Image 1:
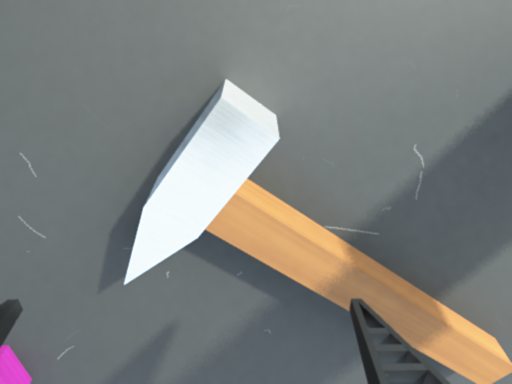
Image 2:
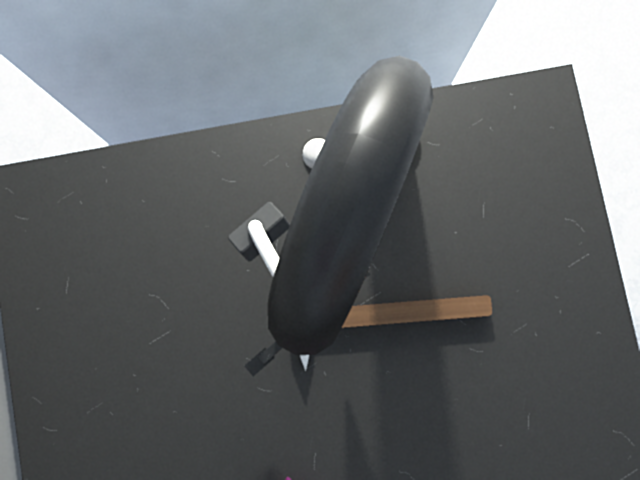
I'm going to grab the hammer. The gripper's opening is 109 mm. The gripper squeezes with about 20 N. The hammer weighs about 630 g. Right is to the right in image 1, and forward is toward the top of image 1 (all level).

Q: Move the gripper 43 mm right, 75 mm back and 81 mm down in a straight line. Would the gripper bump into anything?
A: Yes
